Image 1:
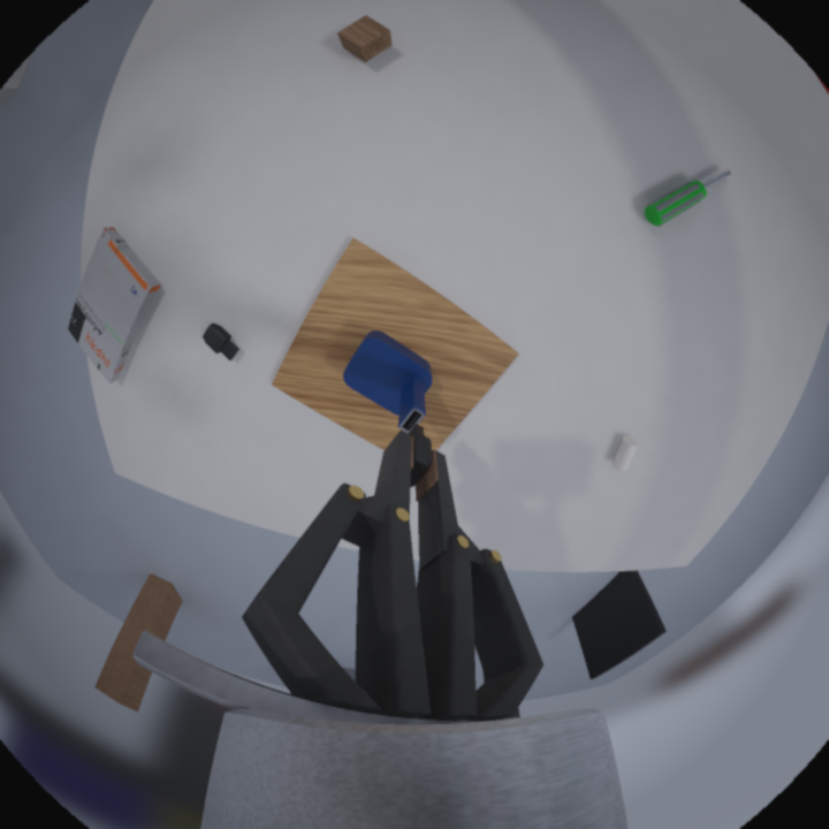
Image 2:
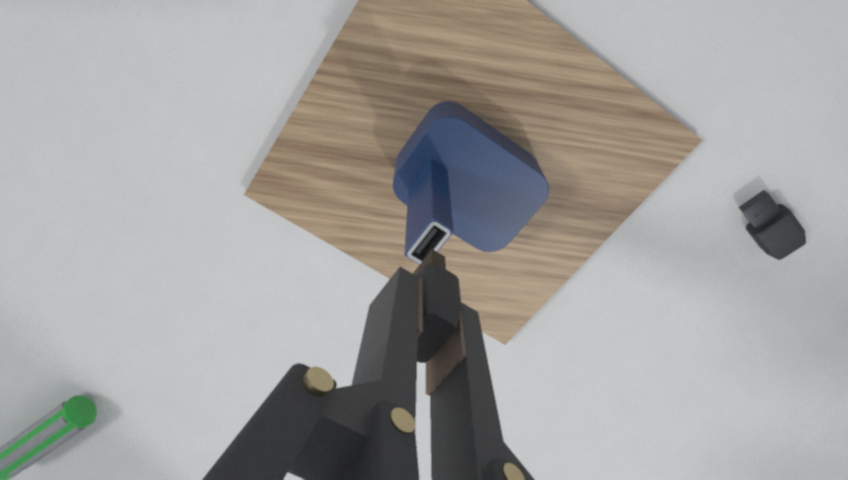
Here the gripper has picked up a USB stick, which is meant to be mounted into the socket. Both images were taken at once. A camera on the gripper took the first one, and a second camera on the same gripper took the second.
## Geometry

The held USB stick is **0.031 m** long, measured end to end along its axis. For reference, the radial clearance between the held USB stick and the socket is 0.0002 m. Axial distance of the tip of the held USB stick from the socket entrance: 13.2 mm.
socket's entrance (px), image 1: (411, 420)
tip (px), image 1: (413, 433)
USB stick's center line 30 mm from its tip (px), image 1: (412, 472)
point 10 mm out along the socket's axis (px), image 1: (411, 430)
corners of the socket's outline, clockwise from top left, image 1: (414, 409), (422, 414), (408, 431), (401, 426)
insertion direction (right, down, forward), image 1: [0.00, -0.48, 0.88]
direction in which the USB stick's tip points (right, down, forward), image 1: [0.00, -0.48, 0.88]
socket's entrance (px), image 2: (428, 243)
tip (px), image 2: (426, 267)
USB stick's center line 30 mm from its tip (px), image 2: (426, 336)
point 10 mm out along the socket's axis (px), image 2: (428, 261)
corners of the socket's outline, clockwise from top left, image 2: (434, 224), (447, 232), (423, 262), (410, 254)
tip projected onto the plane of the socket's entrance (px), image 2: (426, 244)
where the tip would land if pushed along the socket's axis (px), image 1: (413, 420)

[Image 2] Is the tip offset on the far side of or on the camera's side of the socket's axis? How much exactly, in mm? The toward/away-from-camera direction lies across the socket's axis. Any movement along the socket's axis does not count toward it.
far side, 0.2 mm

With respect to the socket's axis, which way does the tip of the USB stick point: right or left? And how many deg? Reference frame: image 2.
0°

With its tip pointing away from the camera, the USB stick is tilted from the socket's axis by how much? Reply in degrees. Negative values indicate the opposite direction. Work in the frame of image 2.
0

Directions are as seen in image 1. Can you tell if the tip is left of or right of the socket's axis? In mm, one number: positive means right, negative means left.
+0.7

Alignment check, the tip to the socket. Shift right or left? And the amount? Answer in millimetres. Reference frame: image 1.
left, 0.7 mm
